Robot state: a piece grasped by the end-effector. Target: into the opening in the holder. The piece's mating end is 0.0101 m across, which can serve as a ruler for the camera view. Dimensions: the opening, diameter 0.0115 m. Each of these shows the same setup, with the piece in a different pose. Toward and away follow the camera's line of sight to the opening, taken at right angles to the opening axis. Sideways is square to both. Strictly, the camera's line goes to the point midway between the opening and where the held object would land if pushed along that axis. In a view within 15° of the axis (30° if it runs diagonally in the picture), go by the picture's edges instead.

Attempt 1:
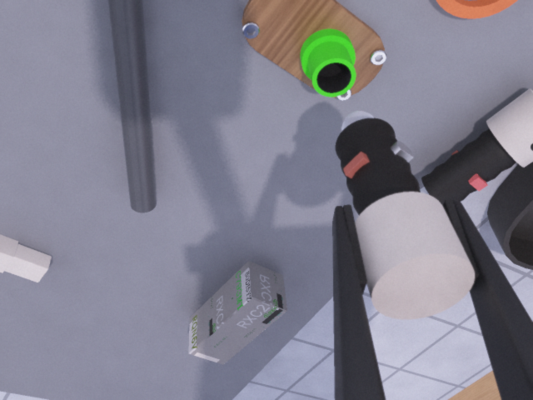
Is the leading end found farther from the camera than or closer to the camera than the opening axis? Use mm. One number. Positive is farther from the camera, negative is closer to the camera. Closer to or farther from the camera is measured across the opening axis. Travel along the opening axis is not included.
2.4

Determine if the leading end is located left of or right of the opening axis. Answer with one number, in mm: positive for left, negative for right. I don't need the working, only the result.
-2.6
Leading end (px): [356, 122]
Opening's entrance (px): [334, 78]

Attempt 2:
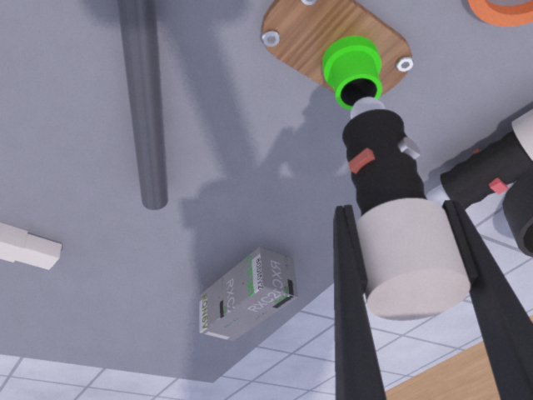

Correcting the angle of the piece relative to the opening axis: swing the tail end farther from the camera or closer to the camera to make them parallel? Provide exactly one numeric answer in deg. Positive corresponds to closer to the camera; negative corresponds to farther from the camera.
-1

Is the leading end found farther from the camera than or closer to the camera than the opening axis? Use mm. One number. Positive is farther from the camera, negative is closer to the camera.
-3.1

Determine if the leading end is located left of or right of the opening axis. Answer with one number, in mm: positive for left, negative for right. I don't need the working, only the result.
-1.0
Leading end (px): [366, 107]
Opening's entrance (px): [358, 92]

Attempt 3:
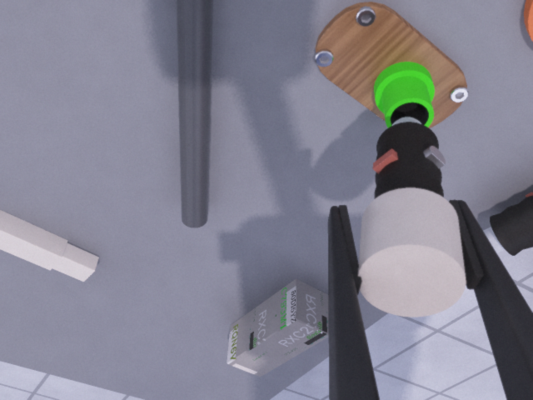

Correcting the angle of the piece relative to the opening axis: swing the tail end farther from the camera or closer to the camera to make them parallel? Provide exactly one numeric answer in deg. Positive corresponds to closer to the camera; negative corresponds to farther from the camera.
-9

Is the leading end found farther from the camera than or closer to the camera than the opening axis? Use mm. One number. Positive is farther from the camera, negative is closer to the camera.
1.7

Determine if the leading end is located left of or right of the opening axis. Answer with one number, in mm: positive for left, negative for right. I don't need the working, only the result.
1.4
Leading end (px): [406, 128]
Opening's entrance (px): [409, 117]

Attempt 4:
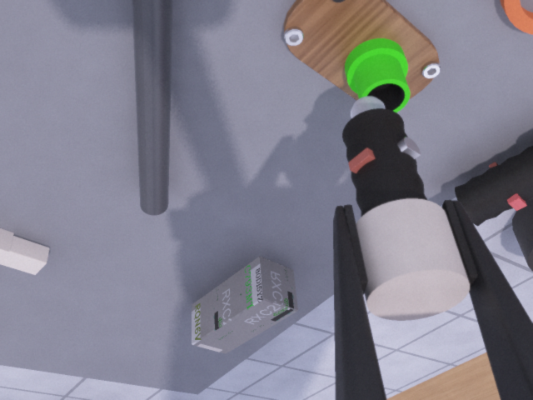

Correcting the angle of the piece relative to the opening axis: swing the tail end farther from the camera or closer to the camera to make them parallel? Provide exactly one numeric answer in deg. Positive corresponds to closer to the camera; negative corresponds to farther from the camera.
0

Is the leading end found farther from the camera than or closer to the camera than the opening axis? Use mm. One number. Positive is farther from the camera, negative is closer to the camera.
0.6

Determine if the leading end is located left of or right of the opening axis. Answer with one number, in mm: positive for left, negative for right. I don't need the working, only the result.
5.8
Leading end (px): [366, 106]
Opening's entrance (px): [385, 98]

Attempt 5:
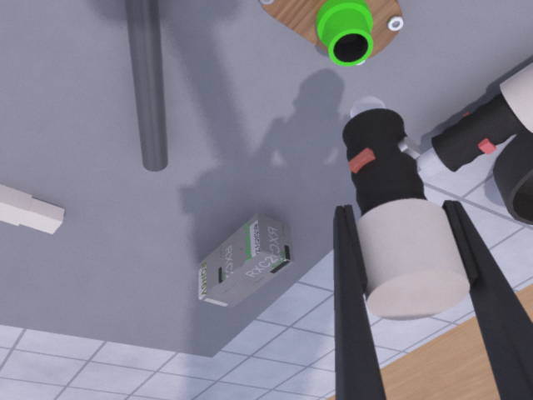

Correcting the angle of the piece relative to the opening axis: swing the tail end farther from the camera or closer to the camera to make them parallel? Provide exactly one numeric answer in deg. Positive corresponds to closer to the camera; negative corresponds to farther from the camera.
0

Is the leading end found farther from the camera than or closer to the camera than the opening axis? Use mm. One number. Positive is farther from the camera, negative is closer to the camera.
0.0

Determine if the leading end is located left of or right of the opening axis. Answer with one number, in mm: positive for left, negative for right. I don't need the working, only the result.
0.0
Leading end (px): [366, 106]
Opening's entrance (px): [350, 48]

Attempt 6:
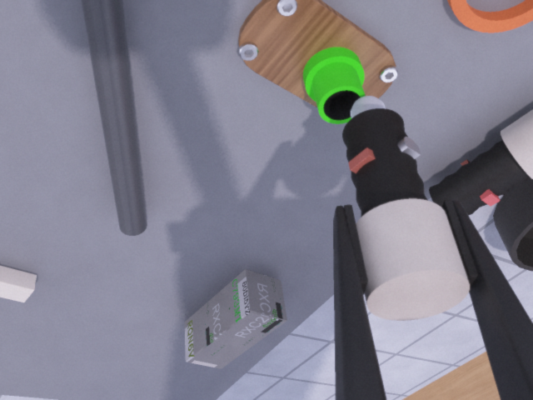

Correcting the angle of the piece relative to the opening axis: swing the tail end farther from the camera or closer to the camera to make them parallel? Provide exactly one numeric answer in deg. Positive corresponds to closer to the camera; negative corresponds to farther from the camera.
1

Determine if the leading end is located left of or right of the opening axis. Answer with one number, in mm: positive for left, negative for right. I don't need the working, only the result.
-6.5
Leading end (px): [366, 106]
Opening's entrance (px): [342, 105]
